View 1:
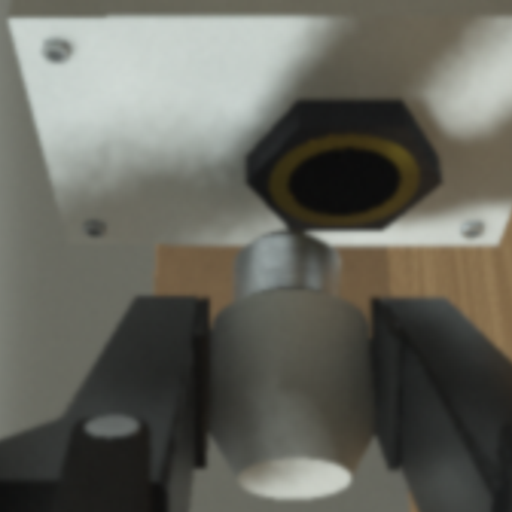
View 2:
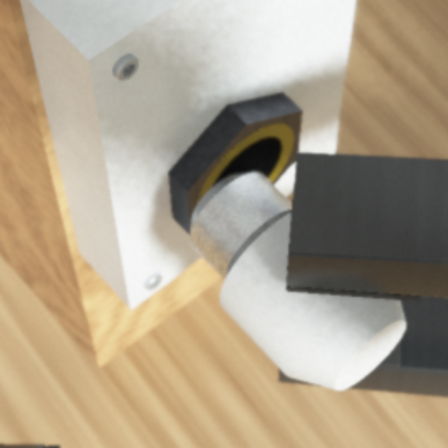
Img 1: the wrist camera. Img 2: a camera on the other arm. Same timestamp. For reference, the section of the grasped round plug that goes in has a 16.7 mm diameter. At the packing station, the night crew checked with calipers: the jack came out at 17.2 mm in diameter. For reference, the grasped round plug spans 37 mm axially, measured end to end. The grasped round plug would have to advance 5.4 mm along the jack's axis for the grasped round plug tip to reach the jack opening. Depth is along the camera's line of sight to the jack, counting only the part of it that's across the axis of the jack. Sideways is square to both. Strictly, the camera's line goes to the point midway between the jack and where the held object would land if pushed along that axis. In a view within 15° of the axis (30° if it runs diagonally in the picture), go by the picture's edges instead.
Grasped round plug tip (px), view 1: [286, 251]
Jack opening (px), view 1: [344, 183]
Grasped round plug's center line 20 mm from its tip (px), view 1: [290, 366]
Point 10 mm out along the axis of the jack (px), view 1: [348, 237]
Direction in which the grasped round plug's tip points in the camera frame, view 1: [0.02, -0.81, 0.58]
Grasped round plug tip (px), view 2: [218, 202]
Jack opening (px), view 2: [245, 174]
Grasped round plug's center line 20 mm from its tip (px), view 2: [299, 283]
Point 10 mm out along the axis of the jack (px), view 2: [283, 211]
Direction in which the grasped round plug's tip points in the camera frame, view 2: [-0.66, -0.69, 0.31]
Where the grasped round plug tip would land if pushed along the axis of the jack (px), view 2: [198, 181]
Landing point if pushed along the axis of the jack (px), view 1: [285, 223]
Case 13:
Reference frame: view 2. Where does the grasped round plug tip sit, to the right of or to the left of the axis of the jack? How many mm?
6.6 mm left
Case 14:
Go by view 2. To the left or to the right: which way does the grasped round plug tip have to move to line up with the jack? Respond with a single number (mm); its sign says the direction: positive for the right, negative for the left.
+6.6
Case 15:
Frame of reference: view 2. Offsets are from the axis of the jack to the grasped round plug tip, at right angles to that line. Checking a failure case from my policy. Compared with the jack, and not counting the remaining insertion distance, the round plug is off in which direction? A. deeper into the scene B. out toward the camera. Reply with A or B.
B
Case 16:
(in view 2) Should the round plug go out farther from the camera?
Yes
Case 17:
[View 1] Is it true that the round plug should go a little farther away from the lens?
No
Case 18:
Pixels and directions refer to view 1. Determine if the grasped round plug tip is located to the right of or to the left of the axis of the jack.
Left
